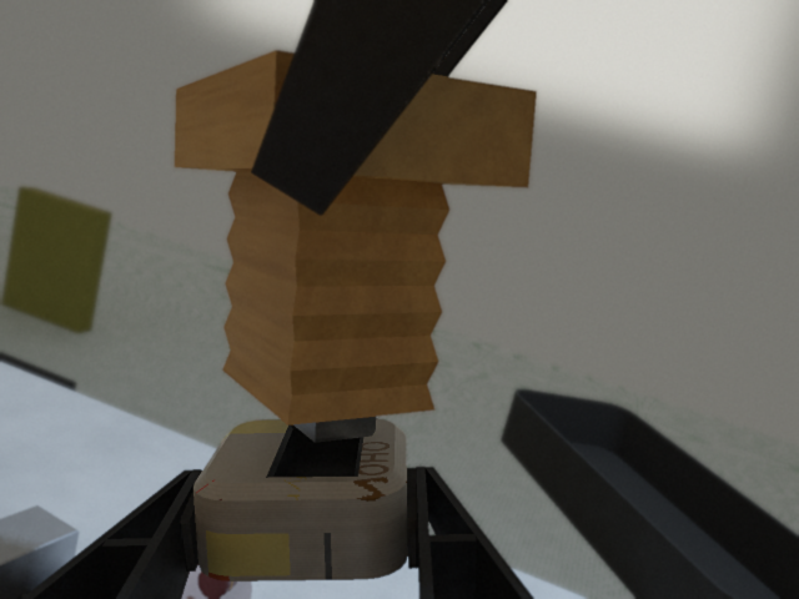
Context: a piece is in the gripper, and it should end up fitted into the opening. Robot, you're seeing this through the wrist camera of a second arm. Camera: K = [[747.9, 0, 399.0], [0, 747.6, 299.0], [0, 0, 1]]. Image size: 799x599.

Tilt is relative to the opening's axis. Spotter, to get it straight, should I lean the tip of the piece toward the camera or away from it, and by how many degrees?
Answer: Away from the camera, 2°
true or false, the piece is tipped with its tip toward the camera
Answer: true
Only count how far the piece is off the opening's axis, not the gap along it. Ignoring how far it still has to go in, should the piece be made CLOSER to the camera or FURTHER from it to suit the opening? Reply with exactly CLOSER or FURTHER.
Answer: CLOSER
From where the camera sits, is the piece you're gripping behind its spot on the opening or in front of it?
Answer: Behind
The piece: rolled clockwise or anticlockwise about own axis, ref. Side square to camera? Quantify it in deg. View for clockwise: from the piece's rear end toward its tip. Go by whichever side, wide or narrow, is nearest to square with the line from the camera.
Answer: anticlockwise, 24°
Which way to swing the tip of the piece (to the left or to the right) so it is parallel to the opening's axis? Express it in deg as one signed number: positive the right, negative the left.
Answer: 5
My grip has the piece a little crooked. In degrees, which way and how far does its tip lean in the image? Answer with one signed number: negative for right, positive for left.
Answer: 5°
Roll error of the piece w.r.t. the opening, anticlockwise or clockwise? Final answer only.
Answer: anticlockwise
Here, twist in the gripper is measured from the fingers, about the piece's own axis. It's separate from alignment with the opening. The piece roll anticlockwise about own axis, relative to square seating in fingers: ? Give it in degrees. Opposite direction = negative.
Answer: 29
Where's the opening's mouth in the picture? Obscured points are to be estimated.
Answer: (320, 447)
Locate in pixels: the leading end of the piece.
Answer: (320, 421)
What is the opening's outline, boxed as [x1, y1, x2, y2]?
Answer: [271, 424, 361, 475]
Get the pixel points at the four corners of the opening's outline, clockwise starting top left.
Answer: (292, 425), (361, 424), (353, 474), (271, 475)
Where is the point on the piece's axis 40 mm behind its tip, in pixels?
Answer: (331, 210)
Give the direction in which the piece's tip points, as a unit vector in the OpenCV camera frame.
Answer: [-0.06, 0.99, 0.14]
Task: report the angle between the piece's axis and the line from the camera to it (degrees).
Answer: 72°
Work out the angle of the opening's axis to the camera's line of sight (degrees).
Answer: 69°
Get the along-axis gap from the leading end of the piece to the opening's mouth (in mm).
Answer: 3.9 mm
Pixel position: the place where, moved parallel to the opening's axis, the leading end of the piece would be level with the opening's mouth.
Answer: (320, 440)
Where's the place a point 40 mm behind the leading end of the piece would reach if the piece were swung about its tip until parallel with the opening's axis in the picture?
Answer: (312, 210)
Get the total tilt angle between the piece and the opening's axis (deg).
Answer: 5°
